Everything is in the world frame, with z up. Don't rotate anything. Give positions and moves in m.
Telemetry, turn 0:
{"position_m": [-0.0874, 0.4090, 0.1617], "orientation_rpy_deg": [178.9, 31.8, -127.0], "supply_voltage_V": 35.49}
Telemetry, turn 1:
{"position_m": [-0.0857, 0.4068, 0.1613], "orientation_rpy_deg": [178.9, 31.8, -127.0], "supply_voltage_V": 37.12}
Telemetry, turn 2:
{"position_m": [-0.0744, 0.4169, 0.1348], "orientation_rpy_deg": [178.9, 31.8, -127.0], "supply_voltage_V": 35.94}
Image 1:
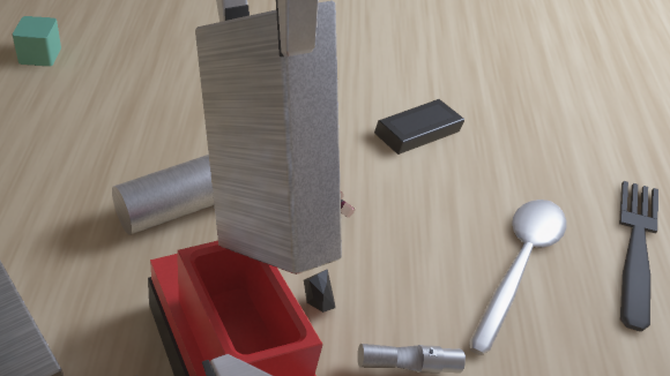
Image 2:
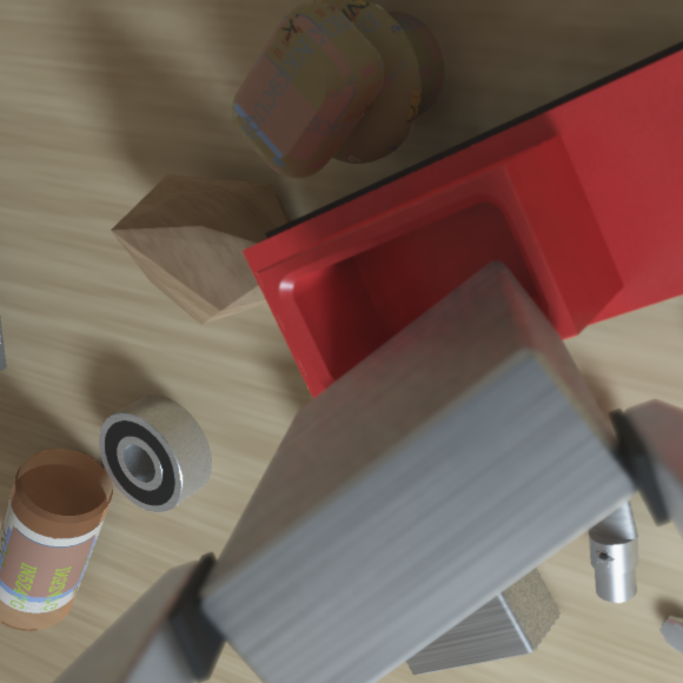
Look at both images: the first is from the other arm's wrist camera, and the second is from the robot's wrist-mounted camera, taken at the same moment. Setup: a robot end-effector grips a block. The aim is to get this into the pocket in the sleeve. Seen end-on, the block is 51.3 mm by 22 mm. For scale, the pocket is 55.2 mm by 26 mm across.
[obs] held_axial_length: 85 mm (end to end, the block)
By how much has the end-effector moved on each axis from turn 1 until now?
[0.0113, 0.0101, -0.0265]

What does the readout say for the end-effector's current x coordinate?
-0.0744
